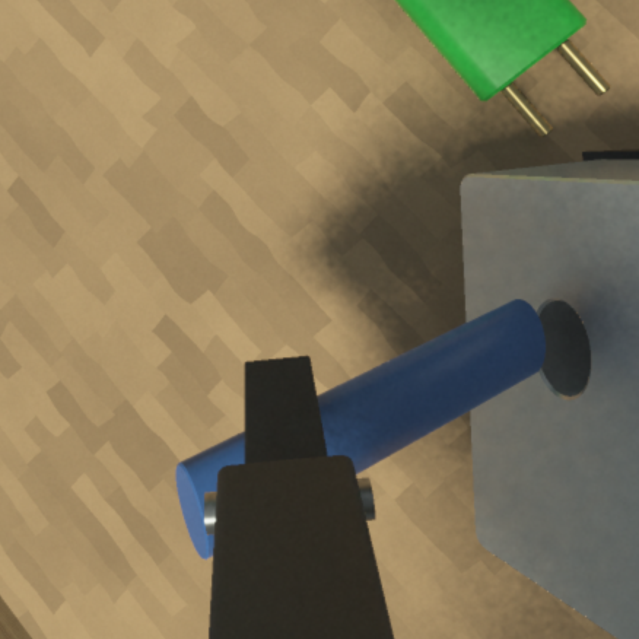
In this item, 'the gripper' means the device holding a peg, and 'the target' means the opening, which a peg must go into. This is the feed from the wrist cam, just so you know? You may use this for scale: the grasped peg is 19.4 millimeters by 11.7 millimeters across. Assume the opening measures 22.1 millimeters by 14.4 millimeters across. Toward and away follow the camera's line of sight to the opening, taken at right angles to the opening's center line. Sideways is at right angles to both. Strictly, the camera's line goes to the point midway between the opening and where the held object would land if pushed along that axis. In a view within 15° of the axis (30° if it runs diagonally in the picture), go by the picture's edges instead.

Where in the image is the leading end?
[524, 336]
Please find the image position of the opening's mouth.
[560, 348]
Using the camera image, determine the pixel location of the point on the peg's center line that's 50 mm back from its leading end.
[350, 428]
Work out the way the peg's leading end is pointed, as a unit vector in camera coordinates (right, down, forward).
[0.87, -0.25, 0.43]
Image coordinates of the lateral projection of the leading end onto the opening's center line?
[537, 355]
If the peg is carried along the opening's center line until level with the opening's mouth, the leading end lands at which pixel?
[547, 330]
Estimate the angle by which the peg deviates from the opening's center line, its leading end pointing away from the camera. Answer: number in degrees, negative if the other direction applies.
-5
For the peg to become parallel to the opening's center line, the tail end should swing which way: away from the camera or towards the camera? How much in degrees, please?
towards, 5°
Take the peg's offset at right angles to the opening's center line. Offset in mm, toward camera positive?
-1 mm
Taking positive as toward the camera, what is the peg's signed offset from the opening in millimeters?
-1 mm
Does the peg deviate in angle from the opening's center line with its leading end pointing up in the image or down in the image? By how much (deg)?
up, 9°
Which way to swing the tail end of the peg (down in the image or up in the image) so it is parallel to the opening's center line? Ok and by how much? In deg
up, 9°
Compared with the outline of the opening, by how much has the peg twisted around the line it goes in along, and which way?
Clockwise, 12°.
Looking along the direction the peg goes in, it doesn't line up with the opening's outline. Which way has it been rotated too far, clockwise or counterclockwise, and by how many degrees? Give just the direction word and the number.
clockwise 12
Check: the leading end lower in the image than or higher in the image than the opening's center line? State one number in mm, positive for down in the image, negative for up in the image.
-5
